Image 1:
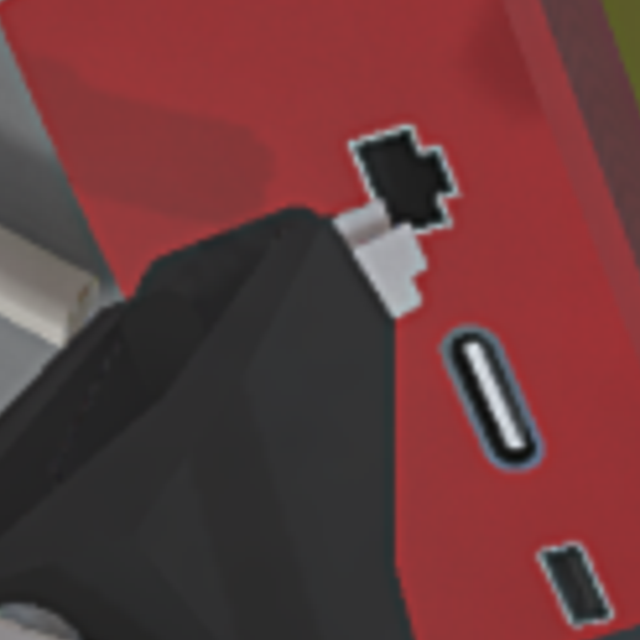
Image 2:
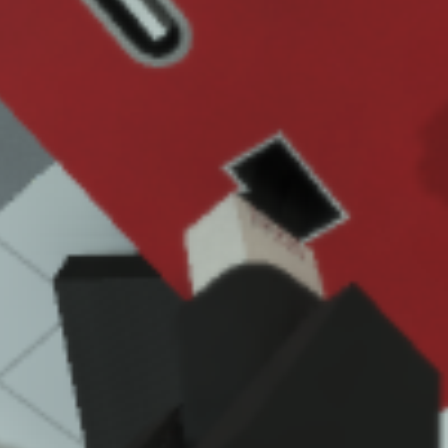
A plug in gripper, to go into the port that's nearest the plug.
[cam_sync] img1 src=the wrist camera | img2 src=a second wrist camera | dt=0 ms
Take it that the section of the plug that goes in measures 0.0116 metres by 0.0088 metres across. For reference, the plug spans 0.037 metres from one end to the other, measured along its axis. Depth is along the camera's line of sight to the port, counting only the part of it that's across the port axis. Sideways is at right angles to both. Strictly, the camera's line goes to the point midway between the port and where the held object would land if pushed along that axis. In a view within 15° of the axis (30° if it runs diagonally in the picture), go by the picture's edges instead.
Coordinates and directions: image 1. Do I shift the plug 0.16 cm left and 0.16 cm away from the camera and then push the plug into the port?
No. That move goes the wrong way. Swing the plug's rear end 18° right and 3° away from the camera, pivoting on its tip. Roll it 6° clockwise, as seen from its rear end. Move the plug 0.16 cm left and 0.16 cm towards the camera. Then push it straight in.
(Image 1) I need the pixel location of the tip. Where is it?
(377, 259)
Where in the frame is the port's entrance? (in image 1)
(400, 183)
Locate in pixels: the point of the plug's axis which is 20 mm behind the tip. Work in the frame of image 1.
(277, 309)
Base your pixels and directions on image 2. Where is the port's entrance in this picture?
(287, 192)
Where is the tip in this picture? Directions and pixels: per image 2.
(249, 241)
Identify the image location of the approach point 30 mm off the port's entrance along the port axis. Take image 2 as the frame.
(233, 335)
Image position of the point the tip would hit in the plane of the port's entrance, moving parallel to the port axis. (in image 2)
(275, 176)
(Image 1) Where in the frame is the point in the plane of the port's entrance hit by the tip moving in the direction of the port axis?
(406, 201)
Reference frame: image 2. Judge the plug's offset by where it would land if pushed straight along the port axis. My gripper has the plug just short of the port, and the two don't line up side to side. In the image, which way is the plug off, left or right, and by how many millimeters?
Left, 1.8 mm
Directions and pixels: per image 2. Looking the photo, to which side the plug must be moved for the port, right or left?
Right
